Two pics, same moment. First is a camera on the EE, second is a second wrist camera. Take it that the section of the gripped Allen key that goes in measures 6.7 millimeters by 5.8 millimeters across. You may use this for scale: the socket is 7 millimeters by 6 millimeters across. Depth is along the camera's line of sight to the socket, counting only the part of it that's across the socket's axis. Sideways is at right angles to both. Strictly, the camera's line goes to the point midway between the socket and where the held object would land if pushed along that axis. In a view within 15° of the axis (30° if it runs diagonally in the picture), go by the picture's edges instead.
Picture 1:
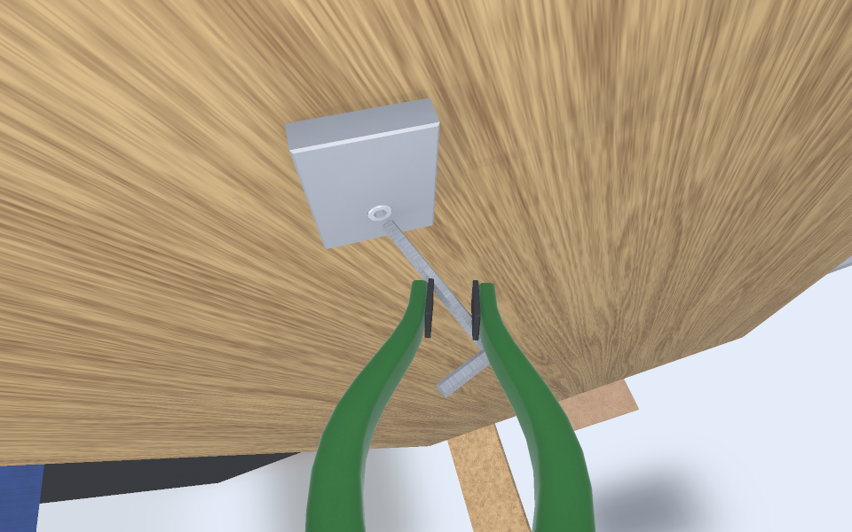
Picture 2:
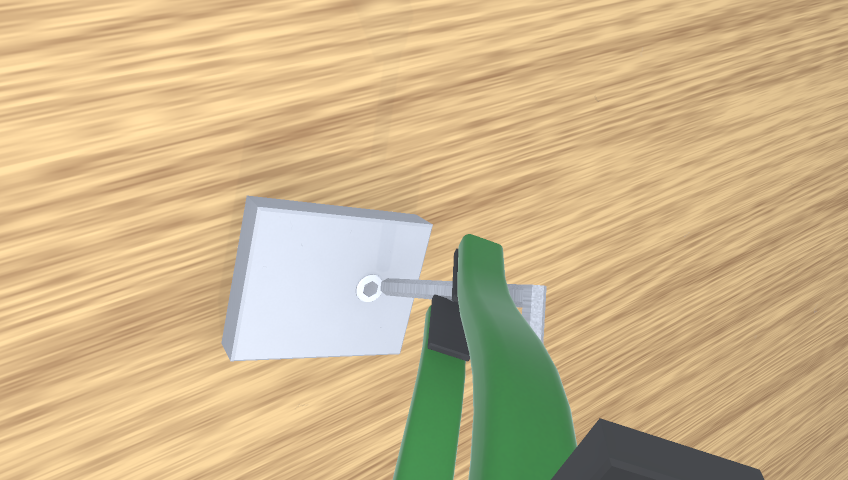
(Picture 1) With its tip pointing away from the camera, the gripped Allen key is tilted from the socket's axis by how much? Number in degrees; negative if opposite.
-5
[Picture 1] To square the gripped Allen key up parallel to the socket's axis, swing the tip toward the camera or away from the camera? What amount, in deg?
away, 5 degrees
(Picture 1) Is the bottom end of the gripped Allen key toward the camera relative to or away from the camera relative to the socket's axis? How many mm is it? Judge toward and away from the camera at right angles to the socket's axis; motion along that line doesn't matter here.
away, 5.0 mm
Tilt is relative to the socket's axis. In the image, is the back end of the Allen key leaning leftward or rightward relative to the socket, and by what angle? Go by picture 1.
Rightward, 21°
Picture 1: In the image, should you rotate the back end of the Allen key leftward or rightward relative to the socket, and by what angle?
Leftward, 21°
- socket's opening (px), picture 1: [380, 213]
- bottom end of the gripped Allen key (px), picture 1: [387, 223]
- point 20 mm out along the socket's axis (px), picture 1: [390, 248]
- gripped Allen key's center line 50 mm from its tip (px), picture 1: [450, 301]
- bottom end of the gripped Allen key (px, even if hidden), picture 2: [386, 286]
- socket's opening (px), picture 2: [370, 289]
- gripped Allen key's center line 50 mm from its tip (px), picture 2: [469, 292]
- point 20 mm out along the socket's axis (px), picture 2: [394, 310]
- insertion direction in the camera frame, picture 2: [-0.51, -0.34, 0.79]
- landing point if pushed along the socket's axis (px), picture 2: [382, 283]
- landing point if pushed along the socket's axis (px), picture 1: [385, 218]
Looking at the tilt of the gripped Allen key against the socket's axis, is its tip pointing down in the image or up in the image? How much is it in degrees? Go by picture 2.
down, 19 degrees
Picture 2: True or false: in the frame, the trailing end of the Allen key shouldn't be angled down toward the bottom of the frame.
False
